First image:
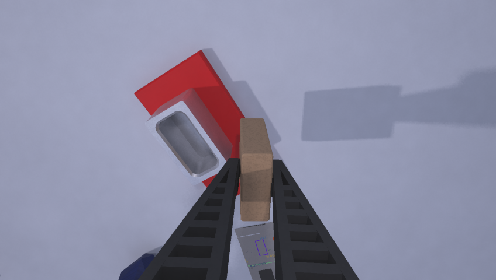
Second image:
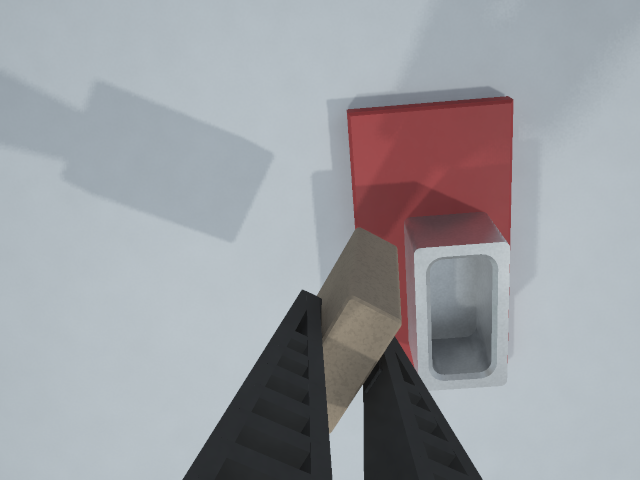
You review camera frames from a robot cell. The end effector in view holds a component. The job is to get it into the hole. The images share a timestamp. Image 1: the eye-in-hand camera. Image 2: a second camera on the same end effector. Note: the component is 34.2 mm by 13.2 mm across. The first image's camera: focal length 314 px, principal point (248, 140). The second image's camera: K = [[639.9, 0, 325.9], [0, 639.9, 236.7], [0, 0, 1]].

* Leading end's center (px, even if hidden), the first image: (251, 146)
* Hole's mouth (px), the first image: (188, 145)
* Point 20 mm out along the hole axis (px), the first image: (180, 162)
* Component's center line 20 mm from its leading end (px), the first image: (253, 163)
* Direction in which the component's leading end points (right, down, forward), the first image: [-0.04, -0.40, 0.91]
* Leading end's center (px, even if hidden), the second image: (348, 285)
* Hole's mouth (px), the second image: (462, 320)
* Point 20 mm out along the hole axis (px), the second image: (476, 355)
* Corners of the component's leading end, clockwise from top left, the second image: (358, 227), (396, 247), (340, 338), (304, 320)
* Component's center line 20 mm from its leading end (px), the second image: (344, 317)
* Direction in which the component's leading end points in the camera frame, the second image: [0.08, -0.35, 0.93]
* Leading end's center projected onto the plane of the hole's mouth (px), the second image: (348, 277)
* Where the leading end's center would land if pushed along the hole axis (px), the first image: (251, 142)
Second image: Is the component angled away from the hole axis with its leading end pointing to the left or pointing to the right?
Right
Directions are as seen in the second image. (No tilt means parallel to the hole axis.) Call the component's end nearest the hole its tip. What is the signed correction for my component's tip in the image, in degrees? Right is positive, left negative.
-4°
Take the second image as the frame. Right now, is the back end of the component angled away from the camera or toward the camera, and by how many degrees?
Toward the camera, 2 degrees
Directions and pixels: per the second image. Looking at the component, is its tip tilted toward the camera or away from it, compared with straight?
away
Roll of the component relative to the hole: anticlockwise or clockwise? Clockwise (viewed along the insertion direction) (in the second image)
Clockwise
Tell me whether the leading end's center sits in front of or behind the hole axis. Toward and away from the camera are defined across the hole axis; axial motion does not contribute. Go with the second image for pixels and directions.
In front
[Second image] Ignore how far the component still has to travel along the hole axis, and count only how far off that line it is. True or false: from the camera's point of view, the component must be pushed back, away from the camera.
True
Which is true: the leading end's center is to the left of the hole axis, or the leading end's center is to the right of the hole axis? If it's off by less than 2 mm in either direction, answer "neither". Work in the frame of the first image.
Right
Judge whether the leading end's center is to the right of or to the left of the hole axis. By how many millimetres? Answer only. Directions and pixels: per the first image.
34.8 mm right
